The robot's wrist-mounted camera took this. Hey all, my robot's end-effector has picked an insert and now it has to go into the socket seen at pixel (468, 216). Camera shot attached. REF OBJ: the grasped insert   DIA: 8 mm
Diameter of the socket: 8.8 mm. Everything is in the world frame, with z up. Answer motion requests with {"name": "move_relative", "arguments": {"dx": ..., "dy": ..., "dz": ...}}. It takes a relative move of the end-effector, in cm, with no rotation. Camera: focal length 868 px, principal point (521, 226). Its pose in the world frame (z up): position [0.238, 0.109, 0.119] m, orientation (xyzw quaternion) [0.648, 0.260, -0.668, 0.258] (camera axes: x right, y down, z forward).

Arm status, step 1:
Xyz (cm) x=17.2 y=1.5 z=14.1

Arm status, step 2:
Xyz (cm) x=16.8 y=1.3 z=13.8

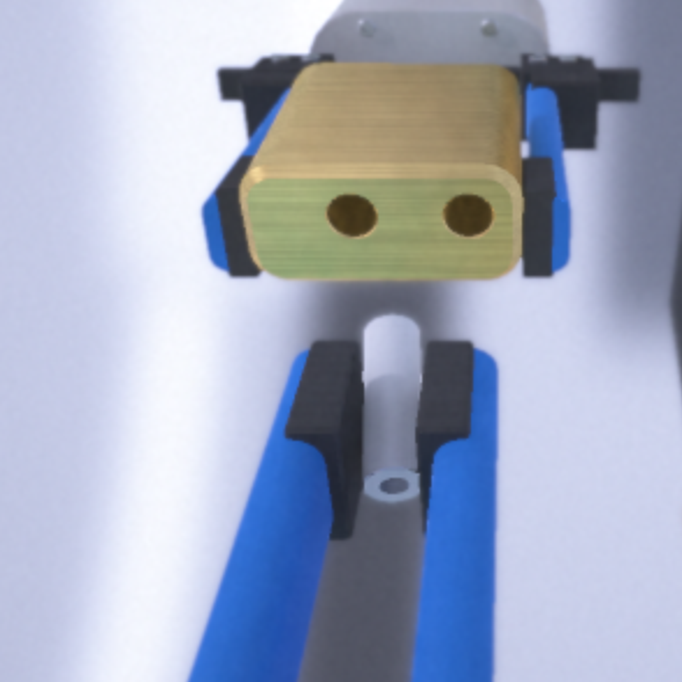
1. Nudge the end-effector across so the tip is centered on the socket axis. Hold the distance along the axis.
{"name": "move_relative", "arguments": {"dx": 0.0, "dy": 0.0, "dz": -1.0}}
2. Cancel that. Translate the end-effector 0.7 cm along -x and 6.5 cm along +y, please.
{"name": "move_relative", "arguments": {"dx": -0.7, "dy": 6.5, "dz": 0.0}}
